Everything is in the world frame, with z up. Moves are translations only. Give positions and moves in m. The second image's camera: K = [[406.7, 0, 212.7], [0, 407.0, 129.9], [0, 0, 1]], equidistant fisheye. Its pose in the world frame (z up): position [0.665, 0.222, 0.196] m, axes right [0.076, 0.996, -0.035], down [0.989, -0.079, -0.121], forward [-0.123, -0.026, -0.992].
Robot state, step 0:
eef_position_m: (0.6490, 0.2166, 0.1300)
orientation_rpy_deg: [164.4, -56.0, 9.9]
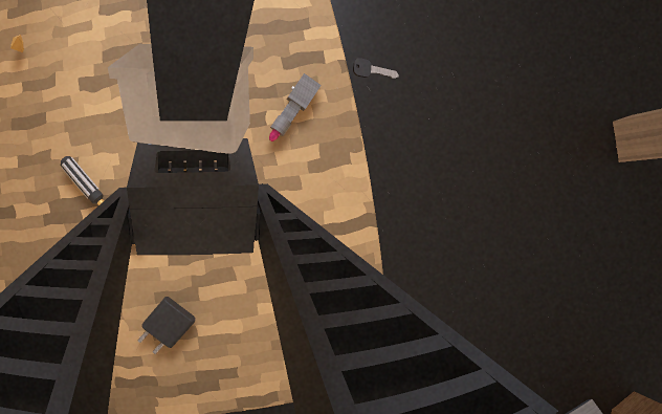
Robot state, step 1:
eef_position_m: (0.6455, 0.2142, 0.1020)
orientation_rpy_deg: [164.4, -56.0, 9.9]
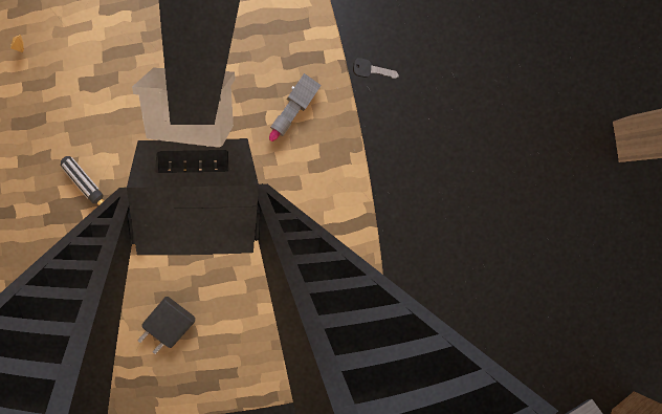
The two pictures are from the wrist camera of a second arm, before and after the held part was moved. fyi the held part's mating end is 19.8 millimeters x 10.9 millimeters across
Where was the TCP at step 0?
(0.6490, 0.2166, 0.1300)

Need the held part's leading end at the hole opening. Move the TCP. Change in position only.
(0.0066, -0.0007, -0.0106)
